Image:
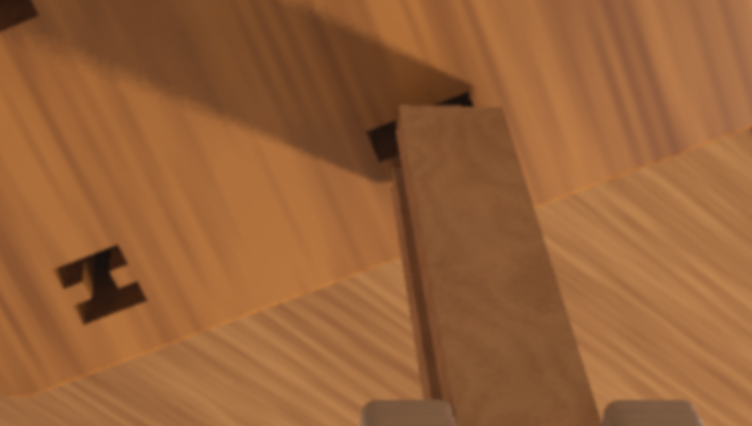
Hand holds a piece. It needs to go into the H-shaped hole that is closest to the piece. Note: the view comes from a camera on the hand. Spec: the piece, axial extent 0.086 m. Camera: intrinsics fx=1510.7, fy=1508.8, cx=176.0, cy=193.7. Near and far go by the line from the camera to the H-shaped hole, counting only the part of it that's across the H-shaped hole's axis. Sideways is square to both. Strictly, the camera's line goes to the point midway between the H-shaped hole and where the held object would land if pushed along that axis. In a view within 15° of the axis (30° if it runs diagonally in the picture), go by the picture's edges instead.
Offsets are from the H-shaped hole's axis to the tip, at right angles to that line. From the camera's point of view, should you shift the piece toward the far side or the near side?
The far side
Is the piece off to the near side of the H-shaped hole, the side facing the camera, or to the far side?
near
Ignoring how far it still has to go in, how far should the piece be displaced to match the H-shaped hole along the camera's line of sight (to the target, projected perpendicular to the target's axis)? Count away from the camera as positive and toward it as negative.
+1.2 mm
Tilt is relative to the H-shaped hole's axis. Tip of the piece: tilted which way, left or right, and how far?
3° to the right
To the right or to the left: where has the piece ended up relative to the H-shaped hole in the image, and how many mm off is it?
To the right, 1.6 mm
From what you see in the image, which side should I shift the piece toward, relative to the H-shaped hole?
The left
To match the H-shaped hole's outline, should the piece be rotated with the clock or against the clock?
against
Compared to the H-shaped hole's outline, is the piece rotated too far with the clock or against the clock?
with
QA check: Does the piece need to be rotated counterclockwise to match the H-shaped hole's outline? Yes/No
Yes
